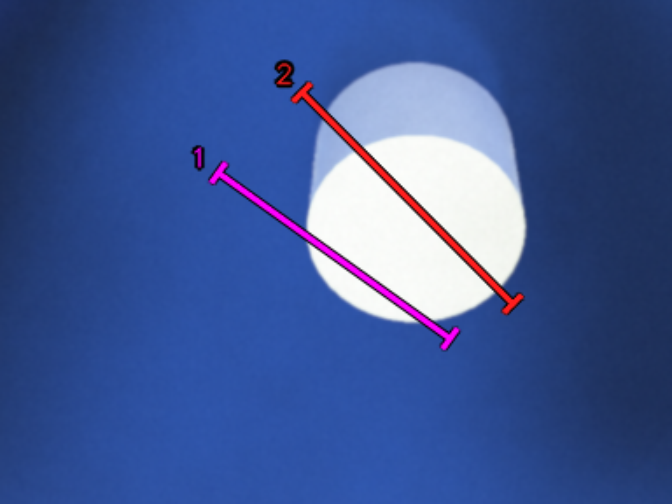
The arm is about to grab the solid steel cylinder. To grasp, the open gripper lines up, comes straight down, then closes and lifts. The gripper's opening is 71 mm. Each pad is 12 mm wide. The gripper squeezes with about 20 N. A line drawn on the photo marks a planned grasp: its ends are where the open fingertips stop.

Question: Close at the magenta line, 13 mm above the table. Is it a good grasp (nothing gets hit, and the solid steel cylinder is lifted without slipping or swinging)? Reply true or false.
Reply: false
